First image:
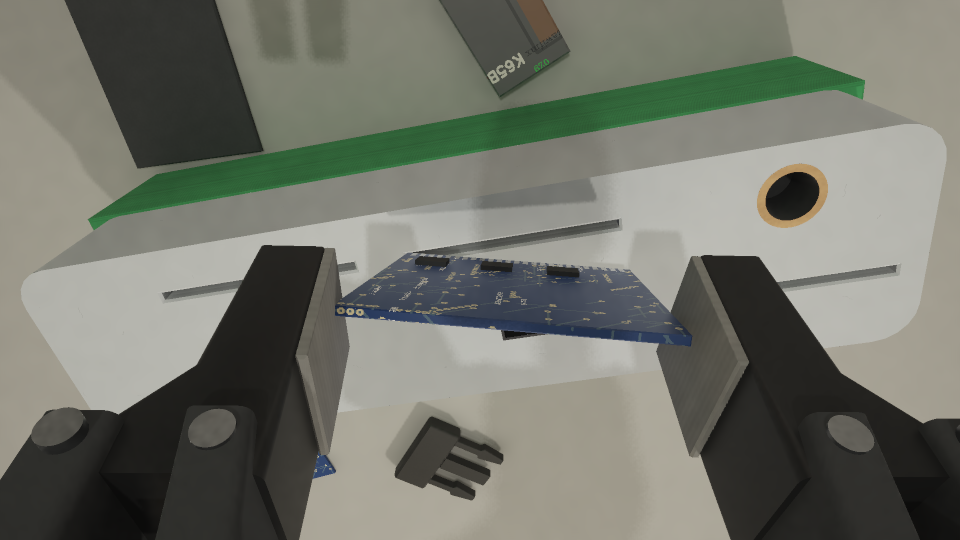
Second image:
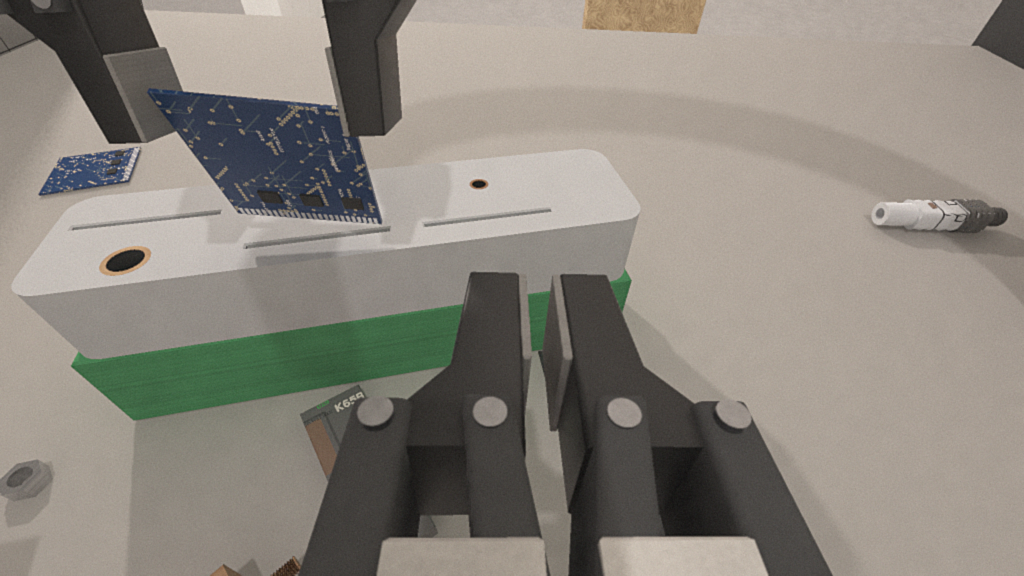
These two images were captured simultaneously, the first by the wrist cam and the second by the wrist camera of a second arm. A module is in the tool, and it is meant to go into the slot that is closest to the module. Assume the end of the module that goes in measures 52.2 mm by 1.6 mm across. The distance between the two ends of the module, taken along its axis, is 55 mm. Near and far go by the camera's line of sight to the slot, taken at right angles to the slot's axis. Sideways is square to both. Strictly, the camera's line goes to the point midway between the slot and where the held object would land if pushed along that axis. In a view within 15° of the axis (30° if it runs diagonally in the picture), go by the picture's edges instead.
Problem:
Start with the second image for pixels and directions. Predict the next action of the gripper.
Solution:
Tilt the module's back end 5° right and 18° farther from the camera, pivoting on its leading end. Twist it 13° counterclockwise, as seen from its back end. Shift the module 3 mm closer to the camera. Then guide it straight in.
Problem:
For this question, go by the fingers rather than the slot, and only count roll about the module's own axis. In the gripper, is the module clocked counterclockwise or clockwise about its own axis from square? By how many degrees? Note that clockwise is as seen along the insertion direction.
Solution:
2° clockwise
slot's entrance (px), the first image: [510, 241]
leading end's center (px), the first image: [517, 264]
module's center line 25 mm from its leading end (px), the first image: [513, 285]
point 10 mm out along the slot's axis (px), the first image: [511, 260]
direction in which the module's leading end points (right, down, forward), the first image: [0.09, -0.17, 0.98]
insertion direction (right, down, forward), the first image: [0.03, -0.47, 0.88]
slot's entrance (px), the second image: [319, 237]
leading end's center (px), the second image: [311, 217]
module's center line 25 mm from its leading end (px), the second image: [288, 173]
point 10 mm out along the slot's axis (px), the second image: [311, 215]
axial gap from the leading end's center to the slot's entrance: 8 mm
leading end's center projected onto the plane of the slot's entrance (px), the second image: [317, 233]
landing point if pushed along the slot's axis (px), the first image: [516, 249]
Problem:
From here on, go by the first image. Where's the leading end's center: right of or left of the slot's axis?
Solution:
right
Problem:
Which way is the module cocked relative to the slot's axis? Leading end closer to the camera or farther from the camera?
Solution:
farther
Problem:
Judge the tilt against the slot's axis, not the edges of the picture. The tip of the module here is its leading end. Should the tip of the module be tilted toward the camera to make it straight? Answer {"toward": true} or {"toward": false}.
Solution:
{"toward": true}
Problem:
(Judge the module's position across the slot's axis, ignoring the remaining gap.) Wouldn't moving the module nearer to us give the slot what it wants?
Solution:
Yes
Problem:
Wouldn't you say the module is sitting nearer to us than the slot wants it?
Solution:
No
